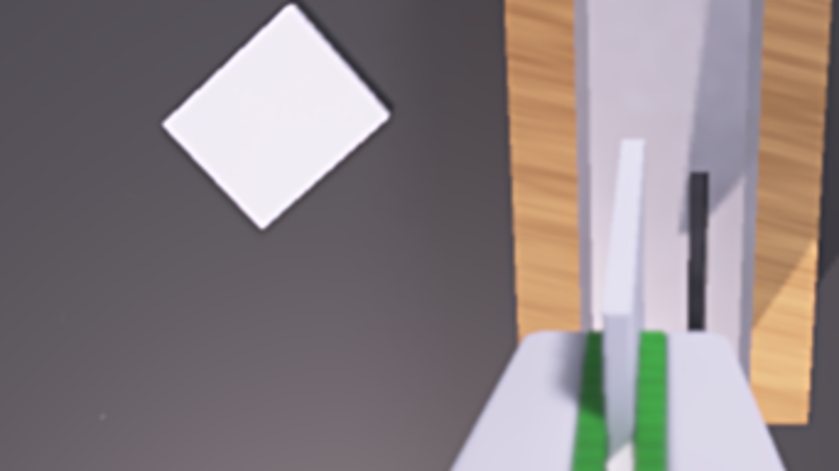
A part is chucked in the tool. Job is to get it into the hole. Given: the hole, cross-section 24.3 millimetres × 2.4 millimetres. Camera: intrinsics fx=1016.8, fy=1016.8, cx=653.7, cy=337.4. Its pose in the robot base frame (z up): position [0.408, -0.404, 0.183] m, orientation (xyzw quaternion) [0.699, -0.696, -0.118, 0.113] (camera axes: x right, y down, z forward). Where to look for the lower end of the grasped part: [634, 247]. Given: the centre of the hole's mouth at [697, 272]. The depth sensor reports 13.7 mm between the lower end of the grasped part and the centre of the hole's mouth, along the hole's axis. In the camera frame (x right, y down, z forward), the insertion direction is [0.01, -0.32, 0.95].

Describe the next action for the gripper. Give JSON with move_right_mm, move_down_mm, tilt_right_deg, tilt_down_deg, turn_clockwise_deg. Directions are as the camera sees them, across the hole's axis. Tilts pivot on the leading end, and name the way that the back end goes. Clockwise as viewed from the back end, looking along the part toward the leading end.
{"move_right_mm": 7.1, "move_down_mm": 6.5, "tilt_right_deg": 1, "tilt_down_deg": -15, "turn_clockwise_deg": 0}

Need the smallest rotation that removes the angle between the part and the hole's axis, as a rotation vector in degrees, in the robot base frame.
[1, 15, 0]

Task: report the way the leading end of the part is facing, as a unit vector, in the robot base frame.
[0.25, -0.01, -0.97]

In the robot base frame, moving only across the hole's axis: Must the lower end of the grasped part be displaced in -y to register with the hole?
yes

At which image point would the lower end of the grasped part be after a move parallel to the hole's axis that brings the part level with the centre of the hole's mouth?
[637, 219]

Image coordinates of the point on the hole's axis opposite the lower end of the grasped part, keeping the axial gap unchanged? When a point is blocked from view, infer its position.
[701, 306]
